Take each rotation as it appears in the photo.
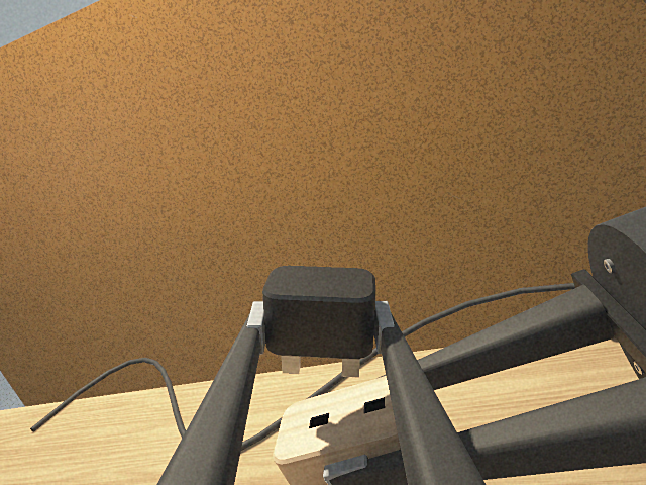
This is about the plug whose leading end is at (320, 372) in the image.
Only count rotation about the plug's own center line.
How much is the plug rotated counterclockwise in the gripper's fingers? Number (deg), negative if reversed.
-5.4
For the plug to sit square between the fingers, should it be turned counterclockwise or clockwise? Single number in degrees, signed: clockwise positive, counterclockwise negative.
-5.4
